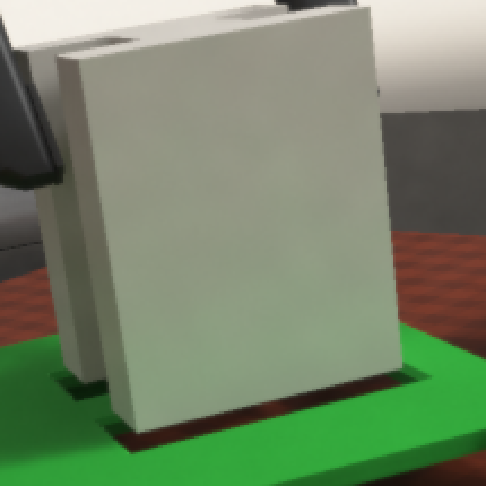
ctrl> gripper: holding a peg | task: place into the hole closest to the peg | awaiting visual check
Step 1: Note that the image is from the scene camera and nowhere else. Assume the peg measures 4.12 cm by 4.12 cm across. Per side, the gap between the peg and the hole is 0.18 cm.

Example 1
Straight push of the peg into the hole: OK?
Yes. It's lined up and straight, so slide it straight in.

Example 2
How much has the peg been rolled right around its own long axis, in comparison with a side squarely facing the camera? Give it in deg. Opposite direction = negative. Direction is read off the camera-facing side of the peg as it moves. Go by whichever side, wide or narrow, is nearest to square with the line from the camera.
+18
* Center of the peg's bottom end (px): (223,366)
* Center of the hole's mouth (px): (226,375)
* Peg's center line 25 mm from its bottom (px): (201,208)
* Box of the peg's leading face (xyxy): [69, 317, 397, 425]
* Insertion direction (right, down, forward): [0.15, 0.93, 0.34]
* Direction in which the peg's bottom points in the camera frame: [0.15, 0.93, 0.34]
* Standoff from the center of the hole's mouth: 1 mm
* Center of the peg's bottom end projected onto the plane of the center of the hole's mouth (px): (224,374)
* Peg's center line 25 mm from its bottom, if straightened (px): (201,208)
